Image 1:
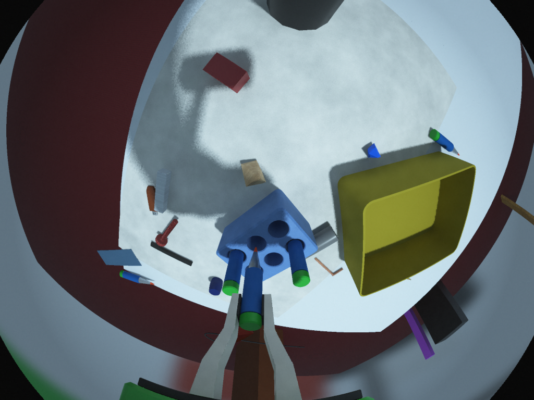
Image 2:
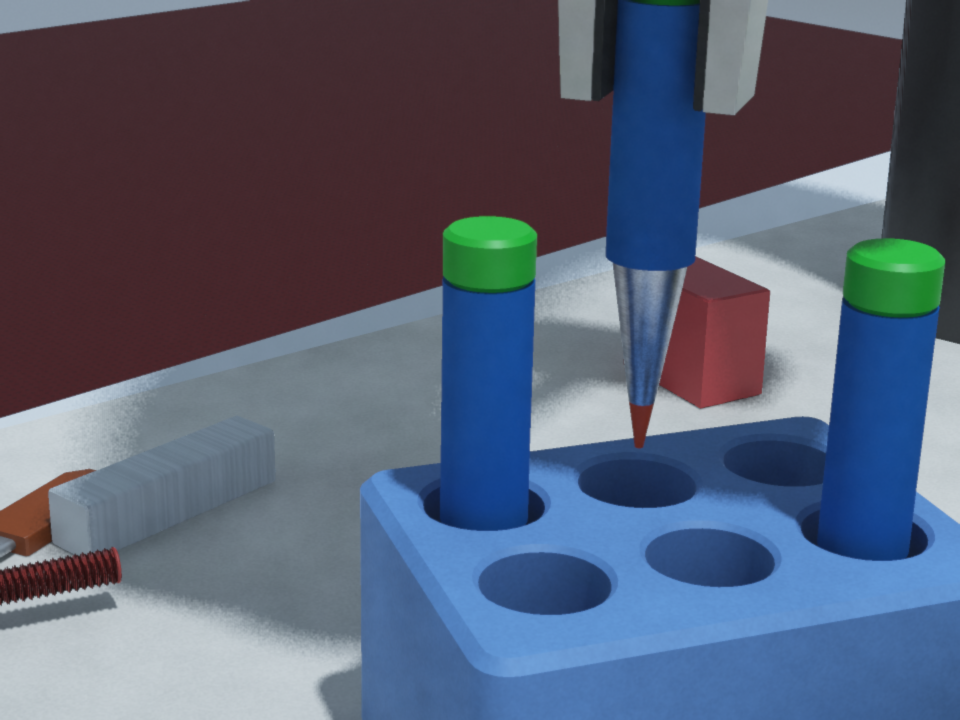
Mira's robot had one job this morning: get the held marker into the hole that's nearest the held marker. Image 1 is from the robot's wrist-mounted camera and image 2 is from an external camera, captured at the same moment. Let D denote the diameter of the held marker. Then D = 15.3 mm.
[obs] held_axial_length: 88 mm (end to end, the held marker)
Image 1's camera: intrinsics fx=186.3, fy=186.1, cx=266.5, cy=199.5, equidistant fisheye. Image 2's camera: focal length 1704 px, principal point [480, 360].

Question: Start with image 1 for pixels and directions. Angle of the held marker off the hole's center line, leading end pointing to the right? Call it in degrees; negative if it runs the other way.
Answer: 0
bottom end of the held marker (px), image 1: [255, 247]
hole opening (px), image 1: [256, 244]
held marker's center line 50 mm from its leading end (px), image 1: [253, 285]
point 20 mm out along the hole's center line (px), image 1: [255, 257]
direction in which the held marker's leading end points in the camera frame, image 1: [0.00, -0.42, 0.91]
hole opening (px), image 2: [637, 479]
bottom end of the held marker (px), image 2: [638, 446]
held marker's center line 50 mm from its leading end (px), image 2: [655, 174]
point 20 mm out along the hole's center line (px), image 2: [643, 375]
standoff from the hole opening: 6.1 mm
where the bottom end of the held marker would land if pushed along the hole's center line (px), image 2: [637, 477]
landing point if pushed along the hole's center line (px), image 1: [256, 243]
